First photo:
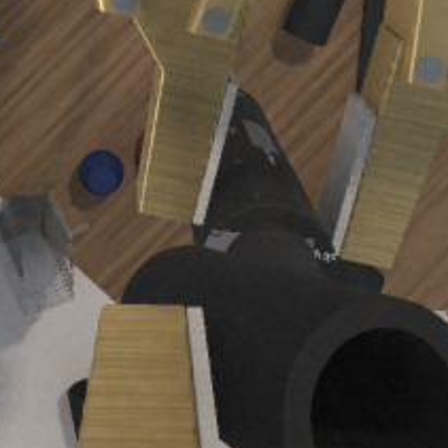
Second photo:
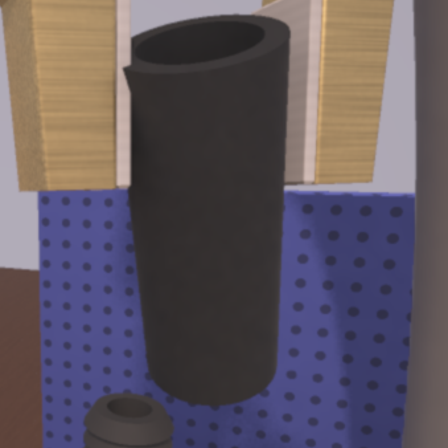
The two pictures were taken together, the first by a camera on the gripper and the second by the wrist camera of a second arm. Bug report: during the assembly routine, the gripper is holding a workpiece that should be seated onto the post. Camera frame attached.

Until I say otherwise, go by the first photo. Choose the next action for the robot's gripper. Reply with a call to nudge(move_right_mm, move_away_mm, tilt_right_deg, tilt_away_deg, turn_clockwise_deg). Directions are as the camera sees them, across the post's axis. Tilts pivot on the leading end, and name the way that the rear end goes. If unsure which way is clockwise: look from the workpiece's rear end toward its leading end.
nudge(13.7, 3.8, -20, 12, 0)
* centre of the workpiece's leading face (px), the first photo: [188, 321]
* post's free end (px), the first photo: [280, 302]
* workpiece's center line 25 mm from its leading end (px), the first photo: [259, 355]
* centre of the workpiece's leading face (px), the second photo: [210, 361]
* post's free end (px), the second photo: [129, 407]
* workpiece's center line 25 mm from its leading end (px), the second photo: [205, 238]
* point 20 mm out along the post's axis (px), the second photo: [137, 294]
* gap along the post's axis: 7.3 mm
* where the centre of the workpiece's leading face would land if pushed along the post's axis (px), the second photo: [206, 400]
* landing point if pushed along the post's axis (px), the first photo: [185, 299]
